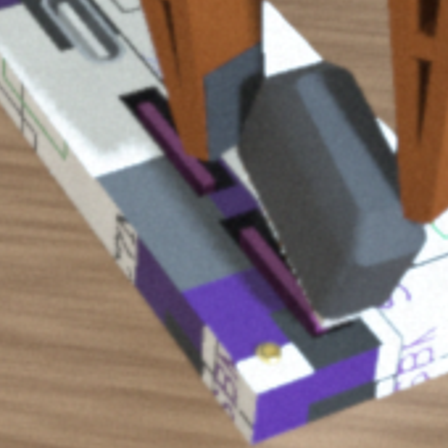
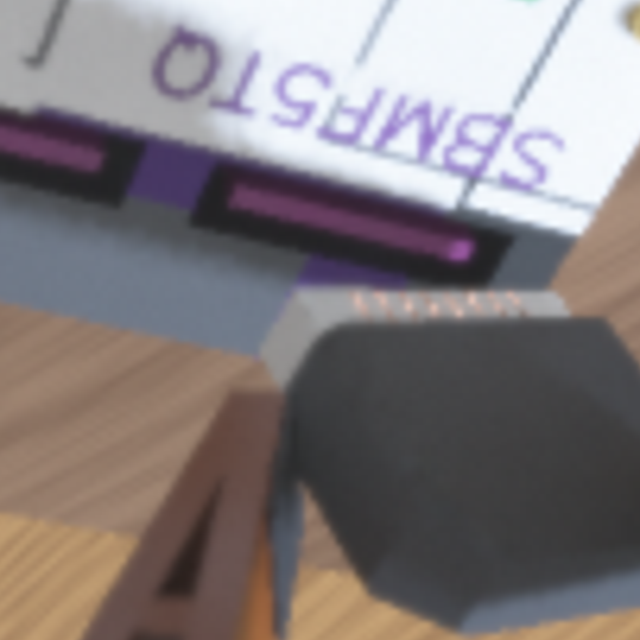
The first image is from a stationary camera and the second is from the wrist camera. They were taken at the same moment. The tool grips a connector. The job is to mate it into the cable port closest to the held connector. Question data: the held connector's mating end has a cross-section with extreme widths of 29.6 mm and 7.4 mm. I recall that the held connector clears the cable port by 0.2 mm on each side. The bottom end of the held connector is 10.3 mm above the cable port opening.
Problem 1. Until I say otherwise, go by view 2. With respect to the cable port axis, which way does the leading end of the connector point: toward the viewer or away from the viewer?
Toward
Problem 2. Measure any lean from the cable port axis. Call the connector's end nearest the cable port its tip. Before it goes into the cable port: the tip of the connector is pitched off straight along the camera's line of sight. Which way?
Toward the lens
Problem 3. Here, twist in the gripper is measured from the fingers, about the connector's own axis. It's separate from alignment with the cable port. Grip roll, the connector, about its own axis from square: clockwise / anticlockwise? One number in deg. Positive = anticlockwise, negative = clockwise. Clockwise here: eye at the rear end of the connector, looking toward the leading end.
-31
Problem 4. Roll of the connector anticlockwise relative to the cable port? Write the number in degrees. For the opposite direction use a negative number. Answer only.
-3
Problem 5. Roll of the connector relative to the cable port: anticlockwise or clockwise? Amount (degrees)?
Clockwise, 3°
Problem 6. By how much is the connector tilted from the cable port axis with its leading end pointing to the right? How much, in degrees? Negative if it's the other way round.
-16
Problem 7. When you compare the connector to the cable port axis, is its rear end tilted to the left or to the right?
Right
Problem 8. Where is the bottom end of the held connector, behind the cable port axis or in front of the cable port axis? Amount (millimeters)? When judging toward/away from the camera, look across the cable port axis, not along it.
Behind, 2.5 mm
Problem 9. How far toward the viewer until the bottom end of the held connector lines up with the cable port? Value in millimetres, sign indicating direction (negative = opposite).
2.5
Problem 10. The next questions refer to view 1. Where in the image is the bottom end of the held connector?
[301, 239]
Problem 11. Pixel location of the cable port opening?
[284, 270]
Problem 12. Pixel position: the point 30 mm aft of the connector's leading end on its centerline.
[354, 139]
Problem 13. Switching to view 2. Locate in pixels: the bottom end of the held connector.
[411, 318]
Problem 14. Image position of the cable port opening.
[355, 230]
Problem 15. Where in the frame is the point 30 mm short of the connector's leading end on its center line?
[586, 583]
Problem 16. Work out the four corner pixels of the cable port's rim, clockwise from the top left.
[215, 158], [518, 235], [482, 295], [185, 225]
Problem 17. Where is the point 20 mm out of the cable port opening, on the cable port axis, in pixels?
[390, 383]
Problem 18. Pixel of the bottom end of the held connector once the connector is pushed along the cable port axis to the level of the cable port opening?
[392, 243]
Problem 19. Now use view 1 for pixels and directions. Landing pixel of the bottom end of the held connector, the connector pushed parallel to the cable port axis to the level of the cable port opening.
[295, 287]
